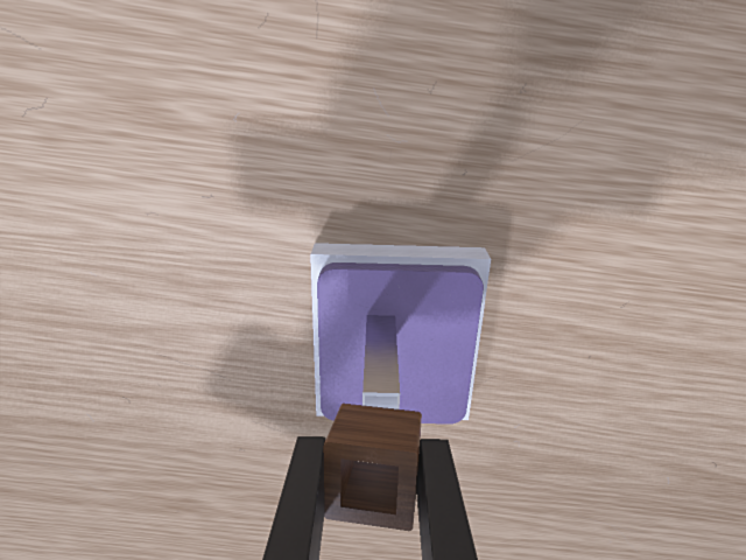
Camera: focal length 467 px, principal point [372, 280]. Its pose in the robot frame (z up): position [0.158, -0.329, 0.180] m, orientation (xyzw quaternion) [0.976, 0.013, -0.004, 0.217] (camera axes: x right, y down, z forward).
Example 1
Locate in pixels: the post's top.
[380, 409]

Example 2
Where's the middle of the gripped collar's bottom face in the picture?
[379, 442]

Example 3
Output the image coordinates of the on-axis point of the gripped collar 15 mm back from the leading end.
[371, 478]

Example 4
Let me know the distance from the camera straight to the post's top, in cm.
14.8 cm

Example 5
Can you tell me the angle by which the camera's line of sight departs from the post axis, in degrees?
41°

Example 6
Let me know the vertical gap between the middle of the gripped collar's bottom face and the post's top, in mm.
13.6 mm

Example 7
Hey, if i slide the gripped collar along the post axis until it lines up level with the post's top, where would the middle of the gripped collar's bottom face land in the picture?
[379, 409]

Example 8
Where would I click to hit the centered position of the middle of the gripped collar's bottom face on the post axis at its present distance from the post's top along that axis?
[381, 442]

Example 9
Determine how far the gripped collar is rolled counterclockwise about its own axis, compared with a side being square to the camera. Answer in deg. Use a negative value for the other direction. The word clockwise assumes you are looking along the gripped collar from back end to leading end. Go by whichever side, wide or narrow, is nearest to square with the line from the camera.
10

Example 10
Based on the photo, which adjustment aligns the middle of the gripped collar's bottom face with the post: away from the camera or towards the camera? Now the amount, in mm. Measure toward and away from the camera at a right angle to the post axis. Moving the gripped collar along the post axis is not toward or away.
0.0 mm

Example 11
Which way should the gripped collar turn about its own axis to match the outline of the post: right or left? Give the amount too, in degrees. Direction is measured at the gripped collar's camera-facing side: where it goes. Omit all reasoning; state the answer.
Right, 1°

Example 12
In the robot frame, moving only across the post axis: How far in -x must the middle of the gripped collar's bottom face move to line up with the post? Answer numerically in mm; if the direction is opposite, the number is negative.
-0.4

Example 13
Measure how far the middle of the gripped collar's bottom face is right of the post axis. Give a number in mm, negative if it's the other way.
-0.4

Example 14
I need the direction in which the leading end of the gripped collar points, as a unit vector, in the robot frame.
[0.15, -0.16, -0.98]

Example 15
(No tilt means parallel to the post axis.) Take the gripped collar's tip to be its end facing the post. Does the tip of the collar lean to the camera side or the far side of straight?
It leans to the far side, by 10°.

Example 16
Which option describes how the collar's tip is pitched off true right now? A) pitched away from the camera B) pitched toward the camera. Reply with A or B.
A

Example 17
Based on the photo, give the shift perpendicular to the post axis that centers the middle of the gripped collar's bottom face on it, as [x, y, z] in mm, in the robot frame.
[0.4, 0.0, 0.0]

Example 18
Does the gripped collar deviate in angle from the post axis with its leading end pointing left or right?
Right

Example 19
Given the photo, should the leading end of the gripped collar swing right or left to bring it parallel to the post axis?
Left

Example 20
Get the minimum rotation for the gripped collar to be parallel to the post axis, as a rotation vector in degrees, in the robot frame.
[9, 8, 0]
